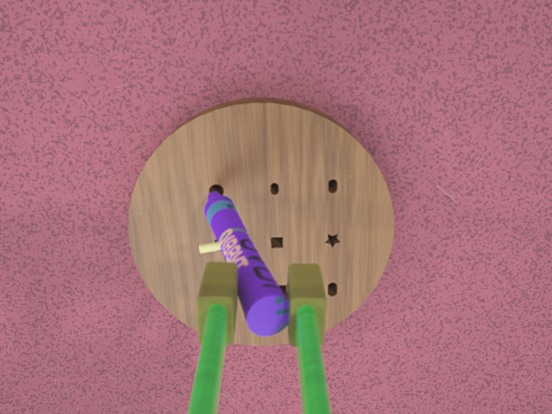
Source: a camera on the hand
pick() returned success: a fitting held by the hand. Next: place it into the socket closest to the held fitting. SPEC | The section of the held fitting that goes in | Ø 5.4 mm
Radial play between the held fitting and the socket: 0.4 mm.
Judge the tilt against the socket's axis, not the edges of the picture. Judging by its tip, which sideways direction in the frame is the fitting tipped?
Left

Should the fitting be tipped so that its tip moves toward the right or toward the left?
Its tip should move toward the right.
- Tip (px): (213, 197)
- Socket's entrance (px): (216, 191)
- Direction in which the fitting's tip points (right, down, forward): [-0.28, -0.37, 0.89]
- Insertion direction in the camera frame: [-0.02, -0.36, 0.93]
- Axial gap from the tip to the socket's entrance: 7 mm
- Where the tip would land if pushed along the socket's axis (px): (215, 191)
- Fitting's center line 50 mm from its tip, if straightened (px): (195, 255)
